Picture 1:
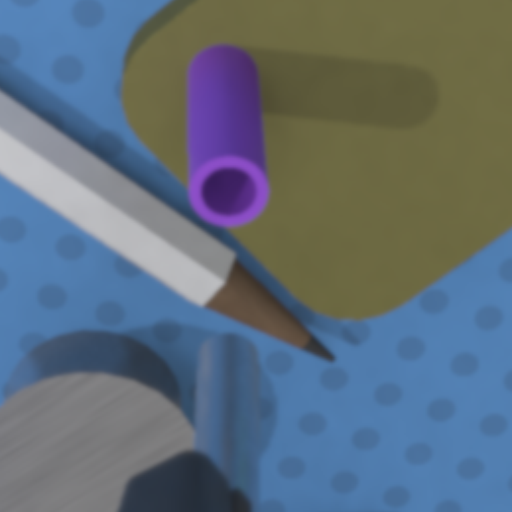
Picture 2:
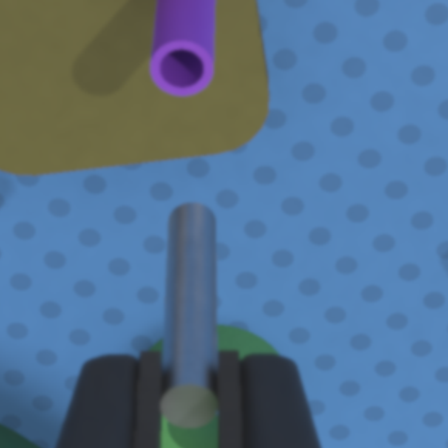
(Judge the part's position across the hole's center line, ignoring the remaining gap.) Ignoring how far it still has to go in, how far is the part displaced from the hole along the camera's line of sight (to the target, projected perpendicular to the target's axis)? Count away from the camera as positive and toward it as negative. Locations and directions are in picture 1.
-2.4 mm
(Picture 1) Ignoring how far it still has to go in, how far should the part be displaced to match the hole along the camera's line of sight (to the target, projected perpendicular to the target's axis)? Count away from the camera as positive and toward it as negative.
+2.4 mm
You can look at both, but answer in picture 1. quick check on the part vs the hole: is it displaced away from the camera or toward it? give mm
toward the camera, 2.4 mm
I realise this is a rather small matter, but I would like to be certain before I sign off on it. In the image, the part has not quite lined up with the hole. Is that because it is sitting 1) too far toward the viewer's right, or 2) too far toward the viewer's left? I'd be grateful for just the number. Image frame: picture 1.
2
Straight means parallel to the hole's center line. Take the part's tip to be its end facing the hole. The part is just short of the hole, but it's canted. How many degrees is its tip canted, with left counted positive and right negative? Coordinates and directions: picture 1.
-2°
